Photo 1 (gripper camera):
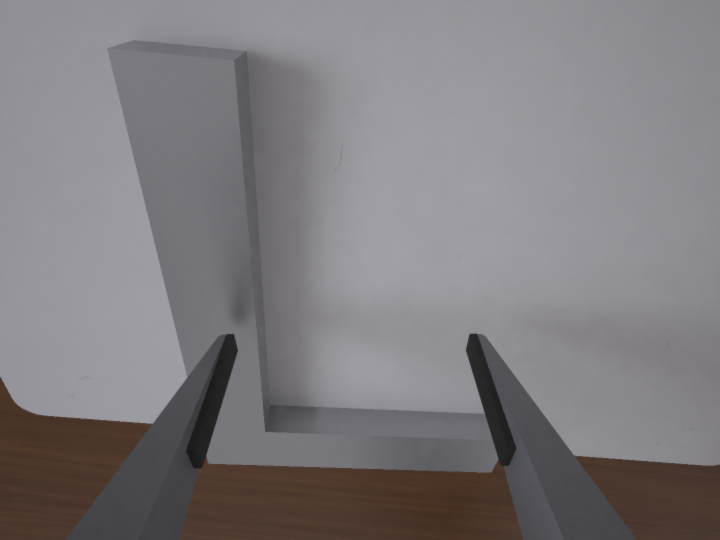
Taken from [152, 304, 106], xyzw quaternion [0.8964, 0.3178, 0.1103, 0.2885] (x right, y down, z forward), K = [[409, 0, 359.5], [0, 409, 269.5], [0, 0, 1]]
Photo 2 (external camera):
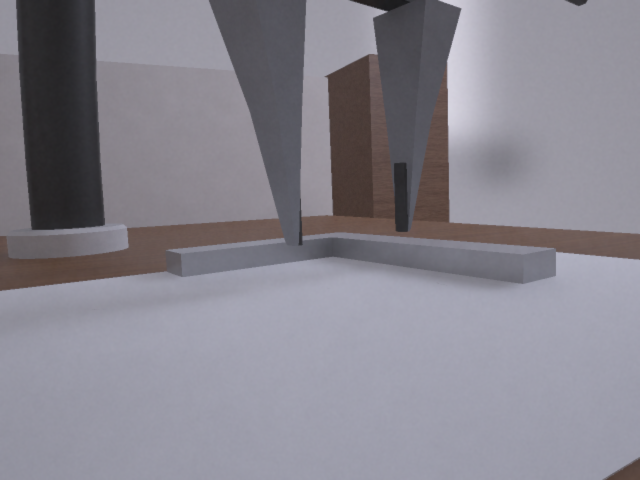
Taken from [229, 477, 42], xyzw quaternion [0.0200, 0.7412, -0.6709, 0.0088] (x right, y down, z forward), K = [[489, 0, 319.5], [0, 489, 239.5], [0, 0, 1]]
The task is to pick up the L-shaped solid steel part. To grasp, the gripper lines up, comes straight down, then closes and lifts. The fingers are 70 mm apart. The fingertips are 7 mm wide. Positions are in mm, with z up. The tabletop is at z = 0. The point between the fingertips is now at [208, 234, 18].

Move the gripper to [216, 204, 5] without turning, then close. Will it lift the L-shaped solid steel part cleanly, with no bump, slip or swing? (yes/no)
no

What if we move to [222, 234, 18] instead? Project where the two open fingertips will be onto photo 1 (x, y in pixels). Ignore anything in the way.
[274, 360] and [495, 359]

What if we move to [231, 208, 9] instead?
[261, 390] and [451, 389]

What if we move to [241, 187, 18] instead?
[251, 446] and [433, 445]

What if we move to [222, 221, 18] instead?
[254, 380] and [465, 379]
